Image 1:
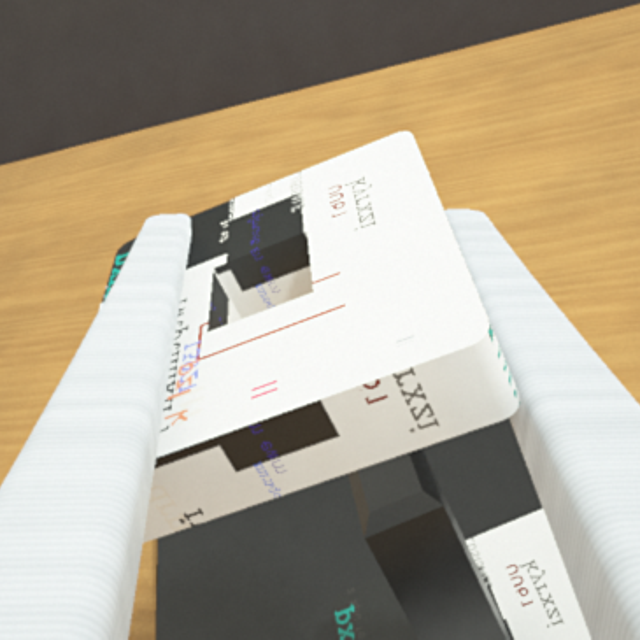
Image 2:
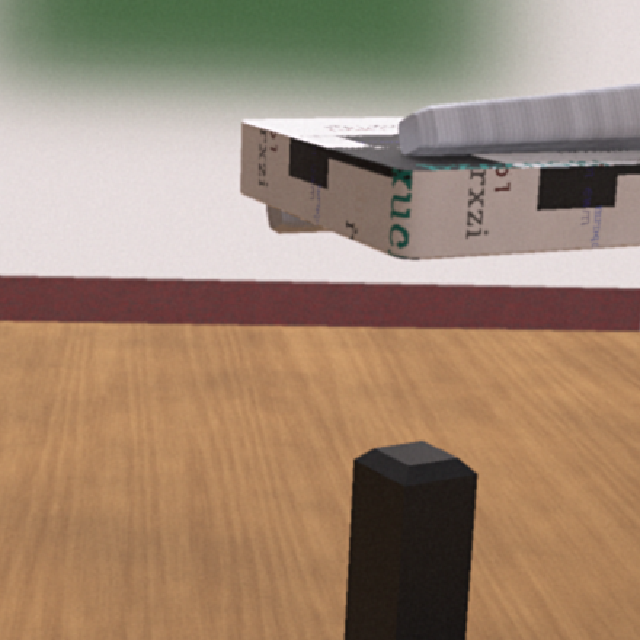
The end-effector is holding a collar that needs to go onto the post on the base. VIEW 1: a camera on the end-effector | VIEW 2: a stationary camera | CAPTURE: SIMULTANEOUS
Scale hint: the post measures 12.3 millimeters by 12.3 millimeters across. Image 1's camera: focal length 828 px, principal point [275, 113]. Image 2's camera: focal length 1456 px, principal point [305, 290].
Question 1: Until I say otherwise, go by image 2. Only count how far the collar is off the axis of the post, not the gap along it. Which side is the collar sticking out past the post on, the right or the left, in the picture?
right
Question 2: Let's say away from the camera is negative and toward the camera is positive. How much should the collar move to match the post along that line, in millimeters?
+0.9 mm
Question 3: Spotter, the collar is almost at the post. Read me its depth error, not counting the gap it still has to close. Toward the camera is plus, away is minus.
-0.9 mm
